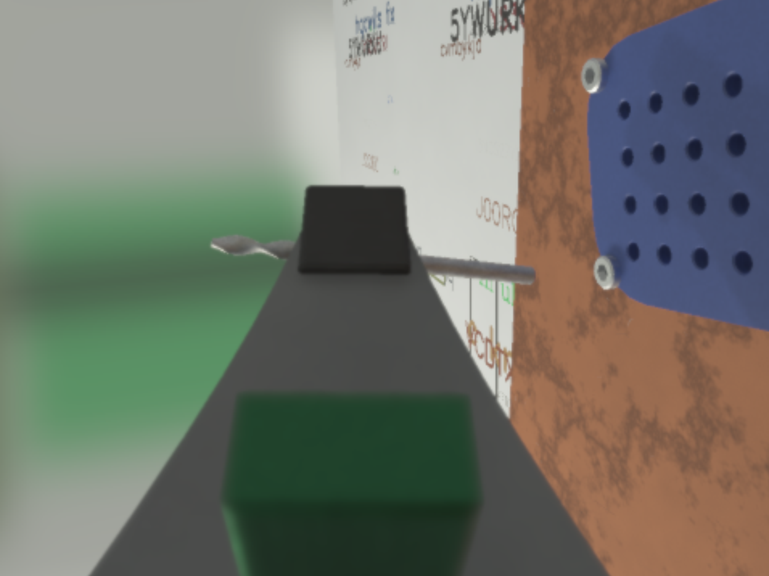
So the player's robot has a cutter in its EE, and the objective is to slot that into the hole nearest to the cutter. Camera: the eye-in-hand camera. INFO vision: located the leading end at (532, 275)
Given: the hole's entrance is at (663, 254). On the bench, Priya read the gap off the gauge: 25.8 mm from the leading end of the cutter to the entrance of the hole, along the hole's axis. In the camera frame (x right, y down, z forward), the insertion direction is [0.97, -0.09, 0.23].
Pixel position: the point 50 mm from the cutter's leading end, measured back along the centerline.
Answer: (249, 246)
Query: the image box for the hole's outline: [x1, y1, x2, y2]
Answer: [657, 244, 670, 264]
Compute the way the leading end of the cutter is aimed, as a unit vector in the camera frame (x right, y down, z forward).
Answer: [0.97, 0.11, 0.23]
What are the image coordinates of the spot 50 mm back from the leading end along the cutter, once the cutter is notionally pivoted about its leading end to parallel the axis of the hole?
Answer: (248, 308)
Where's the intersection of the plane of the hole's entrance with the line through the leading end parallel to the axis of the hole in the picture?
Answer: (658, 261)
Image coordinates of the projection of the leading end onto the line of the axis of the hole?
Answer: (535, 268)
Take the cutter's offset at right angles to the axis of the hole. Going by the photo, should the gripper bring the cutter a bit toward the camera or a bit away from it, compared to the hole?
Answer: A bit toward the camera, 2 mm.
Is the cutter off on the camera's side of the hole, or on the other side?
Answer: the other side
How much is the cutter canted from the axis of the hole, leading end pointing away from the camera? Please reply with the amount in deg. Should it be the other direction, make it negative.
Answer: 1
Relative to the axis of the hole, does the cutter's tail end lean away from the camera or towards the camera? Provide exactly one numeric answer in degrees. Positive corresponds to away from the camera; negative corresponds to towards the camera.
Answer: -1
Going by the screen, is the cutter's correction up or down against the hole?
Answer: The correction is up on the screen.
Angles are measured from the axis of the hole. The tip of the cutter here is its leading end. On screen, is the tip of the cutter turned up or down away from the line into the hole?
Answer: down
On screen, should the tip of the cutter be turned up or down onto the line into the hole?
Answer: up
